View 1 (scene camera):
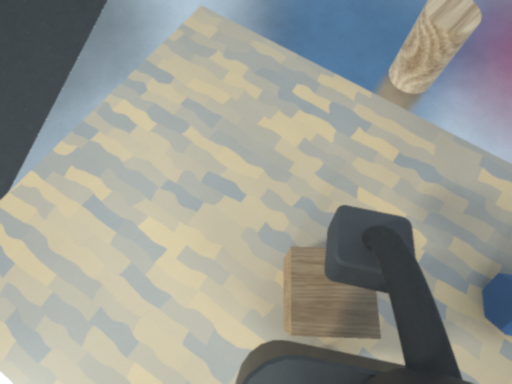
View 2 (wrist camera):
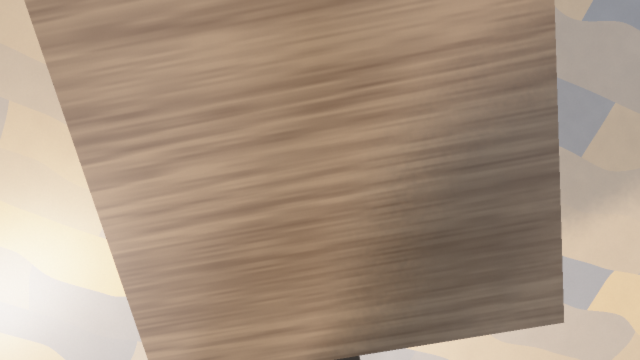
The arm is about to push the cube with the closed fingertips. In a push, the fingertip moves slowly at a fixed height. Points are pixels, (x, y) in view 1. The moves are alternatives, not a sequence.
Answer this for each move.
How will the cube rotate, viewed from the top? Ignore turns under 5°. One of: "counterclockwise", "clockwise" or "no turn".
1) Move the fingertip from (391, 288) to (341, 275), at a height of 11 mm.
counterclockwise
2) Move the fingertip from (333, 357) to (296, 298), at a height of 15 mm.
clockwise
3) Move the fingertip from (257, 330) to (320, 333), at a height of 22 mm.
counterclockwise
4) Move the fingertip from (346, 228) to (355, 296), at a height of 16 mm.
clockwise
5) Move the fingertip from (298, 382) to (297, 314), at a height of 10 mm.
clockwise
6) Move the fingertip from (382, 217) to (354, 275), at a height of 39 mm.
clockwise
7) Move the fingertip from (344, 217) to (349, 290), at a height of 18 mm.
clockwise
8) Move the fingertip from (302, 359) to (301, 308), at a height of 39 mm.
clockwise
